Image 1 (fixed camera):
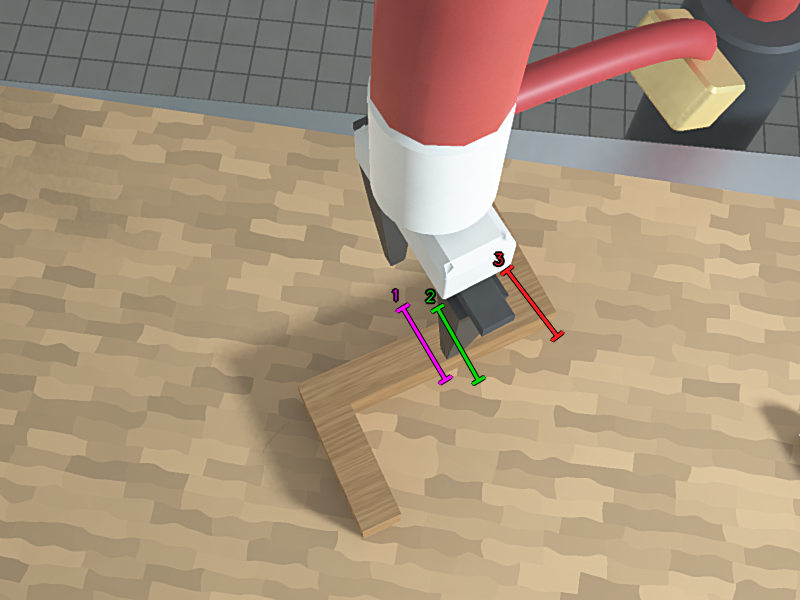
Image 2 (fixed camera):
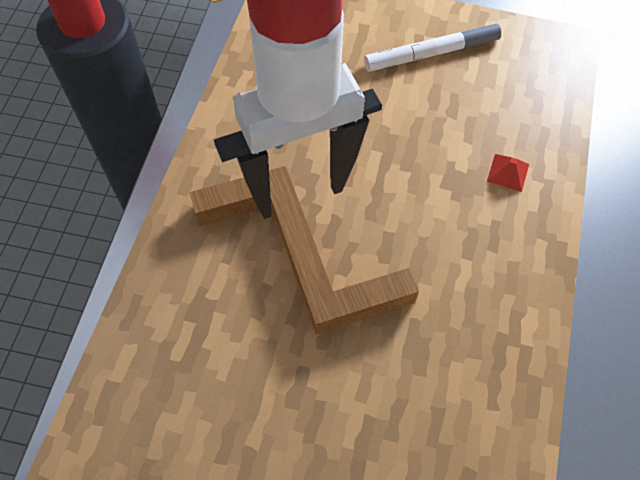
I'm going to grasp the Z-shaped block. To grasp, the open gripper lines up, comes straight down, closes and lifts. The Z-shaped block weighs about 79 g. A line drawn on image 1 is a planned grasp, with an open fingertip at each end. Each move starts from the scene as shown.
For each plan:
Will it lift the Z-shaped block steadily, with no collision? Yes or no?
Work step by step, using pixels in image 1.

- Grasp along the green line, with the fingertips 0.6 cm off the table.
Open fingertips: [437, 308] and [478, 380]
Way in: clear.
The fingers overlap it by 1.7 cm from their tips.
Width at the pads: 2.1 cm
Once gripped, the pads press on it head-on.
Weight: about 79 g
Center of mass: [428, 354], 1.9 cm horizontally from the middle of where it's gripped
The pads can hold that.
Answer: Yes

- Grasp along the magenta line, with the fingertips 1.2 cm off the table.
Open fingertips: [402, 307] and [445, 379]
Way in: clear.
The fingers overlap it by 1.1 cm from their tips.
Width at the pads: 2.2 cm
Once gripped, the pads press on it head-on.
Weight: about 79 g
Center of mass: [428, 354], 0.2 cm horizontally from the middle of where it's gripped
The pads can hold that.
Answer: Yes
